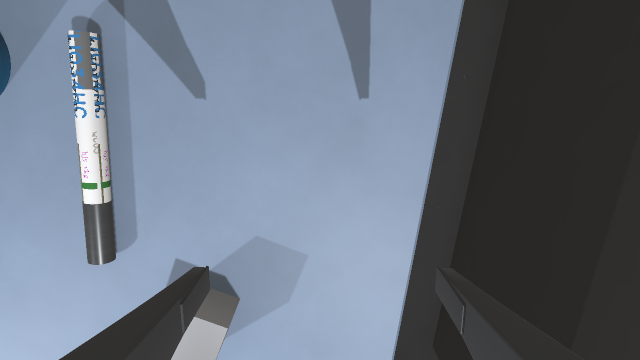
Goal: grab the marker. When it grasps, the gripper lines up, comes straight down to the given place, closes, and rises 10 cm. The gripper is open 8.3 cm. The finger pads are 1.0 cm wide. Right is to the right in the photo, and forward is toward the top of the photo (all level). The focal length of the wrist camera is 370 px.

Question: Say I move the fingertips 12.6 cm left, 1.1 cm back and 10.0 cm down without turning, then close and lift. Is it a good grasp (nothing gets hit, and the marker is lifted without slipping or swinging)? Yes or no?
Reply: Yes
